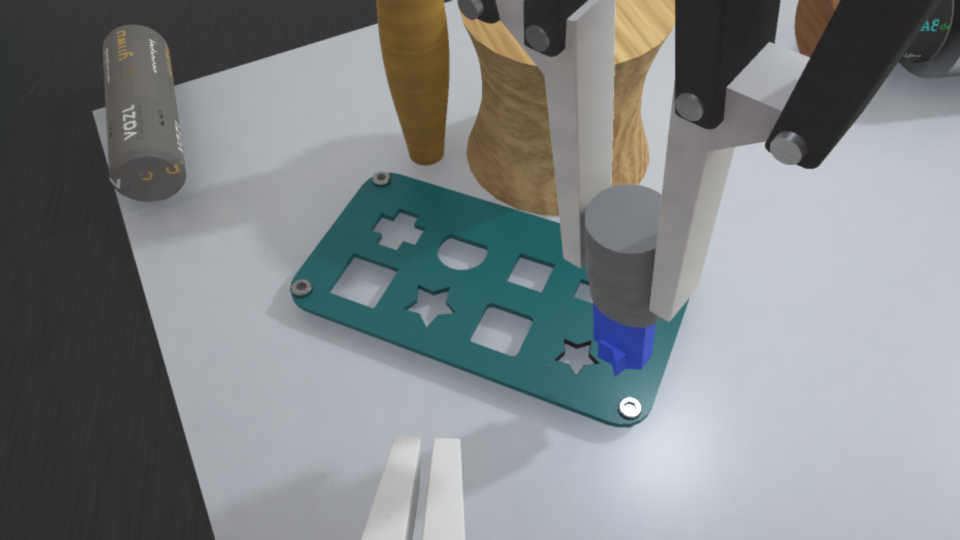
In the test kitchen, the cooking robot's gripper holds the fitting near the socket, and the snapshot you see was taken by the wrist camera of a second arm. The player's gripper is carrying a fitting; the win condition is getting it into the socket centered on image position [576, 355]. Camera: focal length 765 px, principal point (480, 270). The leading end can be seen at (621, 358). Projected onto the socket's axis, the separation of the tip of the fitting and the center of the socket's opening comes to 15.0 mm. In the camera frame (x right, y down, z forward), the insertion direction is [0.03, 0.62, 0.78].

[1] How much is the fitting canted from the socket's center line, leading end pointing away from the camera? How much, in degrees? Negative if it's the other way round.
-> +4
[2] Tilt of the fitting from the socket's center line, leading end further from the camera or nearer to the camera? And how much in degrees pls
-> Further, 4°
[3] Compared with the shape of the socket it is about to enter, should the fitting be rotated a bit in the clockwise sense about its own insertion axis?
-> No
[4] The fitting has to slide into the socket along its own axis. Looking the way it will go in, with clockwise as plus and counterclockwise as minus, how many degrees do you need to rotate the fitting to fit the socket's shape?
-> -16°
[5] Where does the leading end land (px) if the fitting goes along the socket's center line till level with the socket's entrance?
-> (615, 386)
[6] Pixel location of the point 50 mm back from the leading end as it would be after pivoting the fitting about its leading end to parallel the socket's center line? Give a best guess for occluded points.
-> (649, 234)
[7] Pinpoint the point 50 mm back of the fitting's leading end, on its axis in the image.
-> (628, 246)
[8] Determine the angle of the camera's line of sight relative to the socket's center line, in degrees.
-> 32°
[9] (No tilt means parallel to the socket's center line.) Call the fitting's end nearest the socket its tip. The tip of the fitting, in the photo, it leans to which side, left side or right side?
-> right
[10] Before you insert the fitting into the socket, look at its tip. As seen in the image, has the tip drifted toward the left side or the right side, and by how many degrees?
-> The right side, 5 degrees
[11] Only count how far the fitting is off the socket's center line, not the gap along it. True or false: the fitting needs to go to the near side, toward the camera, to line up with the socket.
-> False
